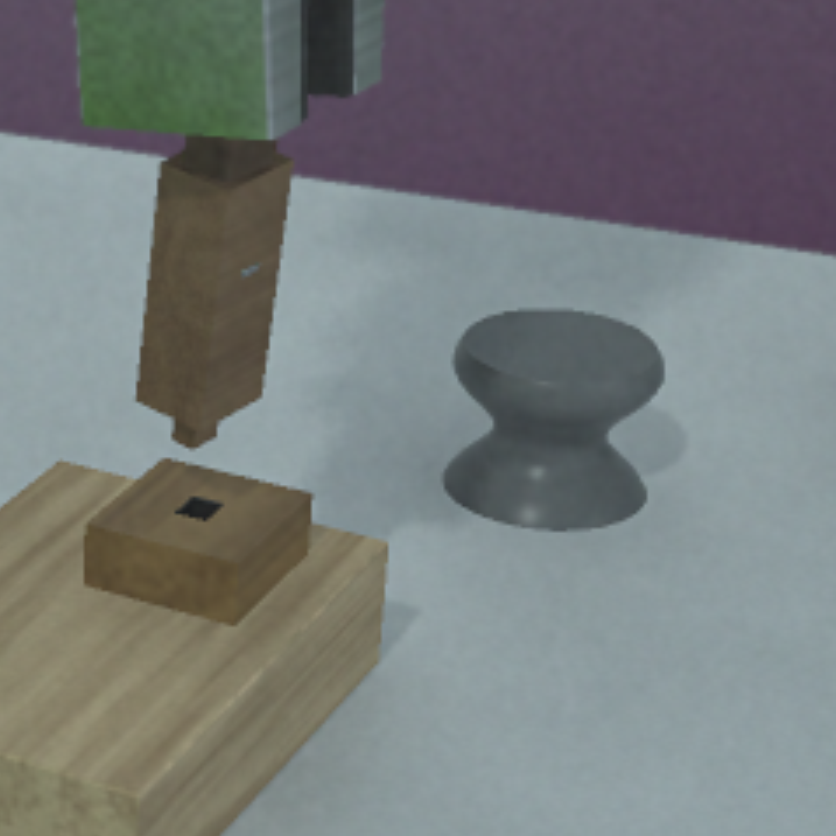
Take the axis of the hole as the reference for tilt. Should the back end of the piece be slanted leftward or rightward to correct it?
It should be slanted leftward.

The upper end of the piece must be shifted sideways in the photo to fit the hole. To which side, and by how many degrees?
Left, 3°

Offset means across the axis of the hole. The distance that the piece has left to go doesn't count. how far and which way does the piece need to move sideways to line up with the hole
1 mm right

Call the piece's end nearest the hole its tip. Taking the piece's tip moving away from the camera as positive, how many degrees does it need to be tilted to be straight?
-6°

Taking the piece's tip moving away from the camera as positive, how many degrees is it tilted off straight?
6°

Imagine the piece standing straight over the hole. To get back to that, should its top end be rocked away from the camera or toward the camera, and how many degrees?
Away from the camera, 6 degrees.
